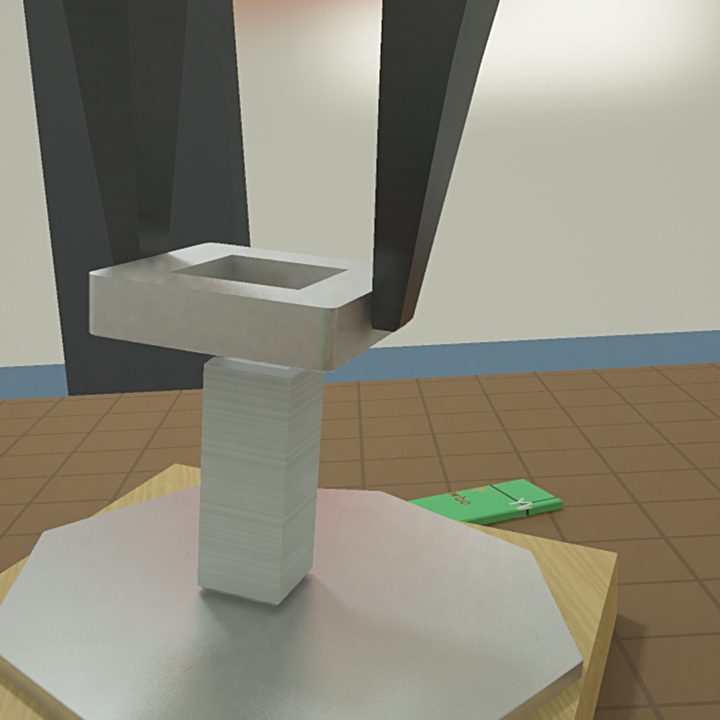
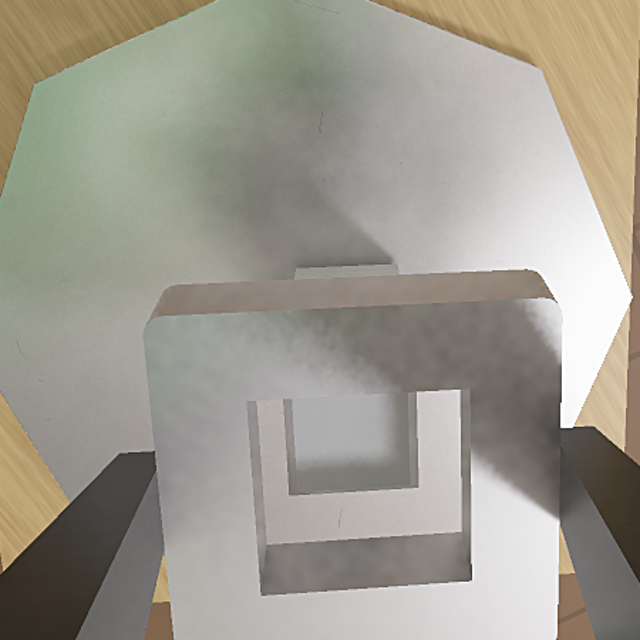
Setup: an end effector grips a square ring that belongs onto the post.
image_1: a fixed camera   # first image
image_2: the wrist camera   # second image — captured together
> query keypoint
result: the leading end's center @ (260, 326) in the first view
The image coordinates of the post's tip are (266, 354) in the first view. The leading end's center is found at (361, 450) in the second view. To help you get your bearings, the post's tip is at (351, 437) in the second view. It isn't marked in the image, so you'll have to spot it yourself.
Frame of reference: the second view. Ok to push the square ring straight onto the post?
Yes. It's lined up and straight, so push it straight on.
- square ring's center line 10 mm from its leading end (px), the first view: (262, 287)
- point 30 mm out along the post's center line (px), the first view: (272, 234)
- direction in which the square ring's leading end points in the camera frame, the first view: [-0.07, 0.96, 0.26]
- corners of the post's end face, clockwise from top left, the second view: (291, 387), (407, 381), (410, 484), (297, 491)
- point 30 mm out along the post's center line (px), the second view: (354, 534)
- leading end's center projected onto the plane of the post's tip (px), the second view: (360, 430)
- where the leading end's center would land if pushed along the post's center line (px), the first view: (259, 354)
